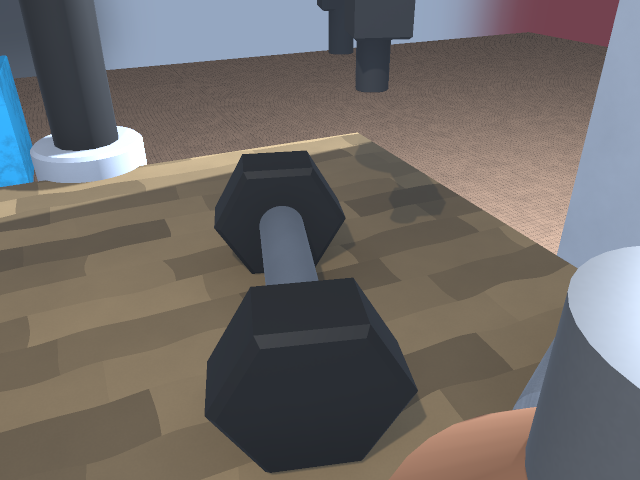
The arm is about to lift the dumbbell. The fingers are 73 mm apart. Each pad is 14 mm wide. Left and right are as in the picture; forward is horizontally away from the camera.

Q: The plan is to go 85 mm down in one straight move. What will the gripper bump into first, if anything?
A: Nothing
